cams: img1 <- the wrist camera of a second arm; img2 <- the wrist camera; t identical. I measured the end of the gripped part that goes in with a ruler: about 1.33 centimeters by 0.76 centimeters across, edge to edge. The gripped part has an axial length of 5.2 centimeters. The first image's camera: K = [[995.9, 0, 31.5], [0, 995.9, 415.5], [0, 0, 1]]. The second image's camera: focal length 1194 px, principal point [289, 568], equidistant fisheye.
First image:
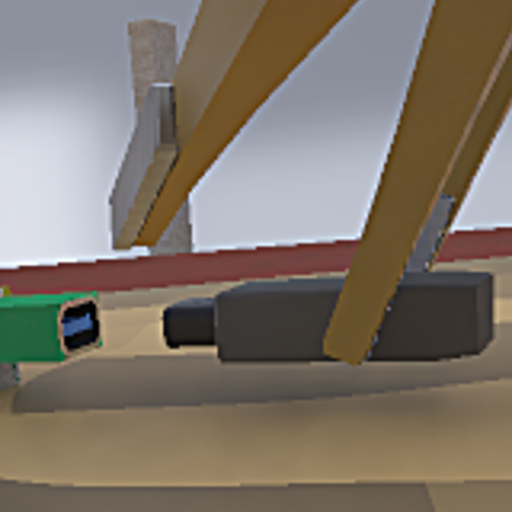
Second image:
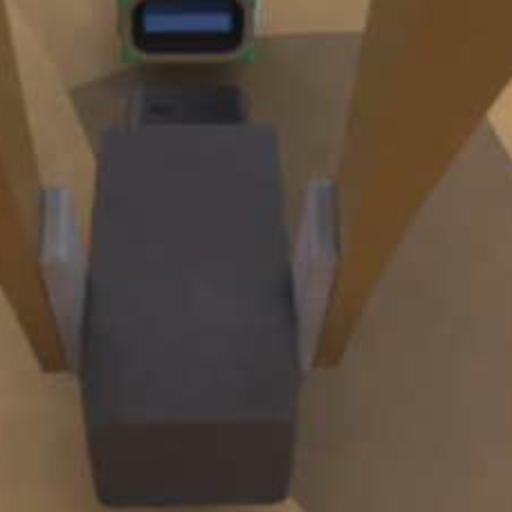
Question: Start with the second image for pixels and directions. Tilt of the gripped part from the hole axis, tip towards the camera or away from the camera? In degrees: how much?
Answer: 0 degrees

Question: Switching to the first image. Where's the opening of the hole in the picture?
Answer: [80, 325]

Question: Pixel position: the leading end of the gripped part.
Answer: [178, 322]

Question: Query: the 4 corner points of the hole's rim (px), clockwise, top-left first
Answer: [59, 310], [96, 299], [100, 340], [64, 354]

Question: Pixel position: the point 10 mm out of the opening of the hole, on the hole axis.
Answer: [126, 324]

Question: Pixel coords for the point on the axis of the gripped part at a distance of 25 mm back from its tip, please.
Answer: [314, 318]

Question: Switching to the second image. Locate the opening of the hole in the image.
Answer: [187, 25]

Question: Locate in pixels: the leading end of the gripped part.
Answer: [188, 113]

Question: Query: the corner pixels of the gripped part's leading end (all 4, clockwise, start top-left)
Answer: [127, 85], [248, 84], [246, 140], [129, 141]

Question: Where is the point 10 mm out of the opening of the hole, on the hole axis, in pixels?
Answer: [187, 65]

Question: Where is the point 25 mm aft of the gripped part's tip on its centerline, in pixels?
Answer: [188, 254]

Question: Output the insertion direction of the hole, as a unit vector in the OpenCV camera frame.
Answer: [-0.07, -0.82, 0.57]

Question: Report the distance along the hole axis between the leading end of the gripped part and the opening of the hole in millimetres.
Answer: 20.5 mm

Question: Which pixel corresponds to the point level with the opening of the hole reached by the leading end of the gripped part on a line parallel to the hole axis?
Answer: [187, 26]

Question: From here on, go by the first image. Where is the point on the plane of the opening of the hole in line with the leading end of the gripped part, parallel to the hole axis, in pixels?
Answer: [80, 326]
